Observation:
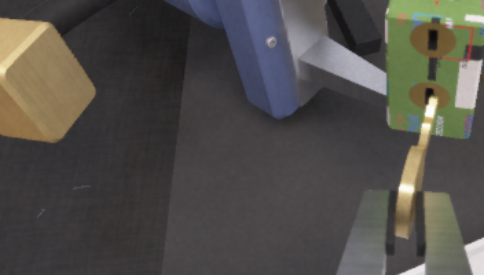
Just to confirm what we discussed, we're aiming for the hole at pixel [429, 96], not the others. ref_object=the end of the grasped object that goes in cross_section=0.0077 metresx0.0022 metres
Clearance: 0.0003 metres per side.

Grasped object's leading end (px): (434, 99)
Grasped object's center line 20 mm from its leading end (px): (421, 148)
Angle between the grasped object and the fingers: 18.3 deg
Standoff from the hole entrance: 11 mm
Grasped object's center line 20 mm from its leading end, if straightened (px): (425, 154)
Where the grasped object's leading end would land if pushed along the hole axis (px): (438, 73)
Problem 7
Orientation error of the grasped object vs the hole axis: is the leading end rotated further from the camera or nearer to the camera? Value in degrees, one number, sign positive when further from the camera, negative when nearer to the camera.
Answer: 6.5
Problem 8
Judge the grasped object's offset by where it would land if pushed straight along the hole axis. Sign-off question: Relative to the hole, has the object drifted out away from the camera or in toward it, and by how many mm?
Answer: In toward the camera, 12 mm
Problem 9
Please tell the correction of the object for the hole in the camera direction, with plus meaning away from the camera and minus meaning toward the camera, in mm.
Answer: +12 mm
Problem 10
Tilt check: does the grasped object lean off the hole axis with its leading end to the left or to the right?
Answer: Right
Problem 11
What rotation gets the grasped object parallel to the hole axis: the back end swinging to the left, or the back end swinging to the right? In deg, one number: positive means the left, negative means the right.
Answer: -3.7
